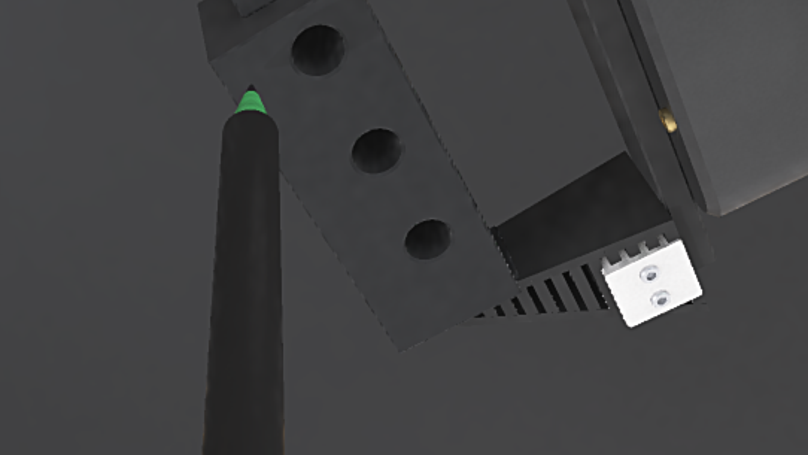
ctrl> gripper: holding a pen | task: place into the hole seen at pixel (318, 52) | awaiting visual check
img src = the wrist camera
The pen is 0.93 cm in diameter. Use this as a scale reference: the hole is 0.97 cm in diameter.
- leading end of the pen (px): (251, 86)
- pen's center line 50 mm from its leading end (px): (248, 240)
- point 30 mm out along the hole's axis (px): (348, 131)
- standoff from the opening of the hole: 4.9 mm
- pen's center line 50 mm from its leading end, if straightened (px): (290, 241)
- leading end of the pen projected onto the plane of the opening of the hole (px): (248, 74)

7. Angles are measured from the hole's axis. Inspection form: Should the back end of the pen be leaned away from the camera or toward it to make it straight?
The back end should be leaned 2° away from the camera.

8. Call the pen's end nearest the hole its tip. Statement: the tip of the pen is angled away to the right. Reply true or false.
true

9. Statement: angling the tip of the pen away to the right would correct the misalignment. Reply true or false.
false
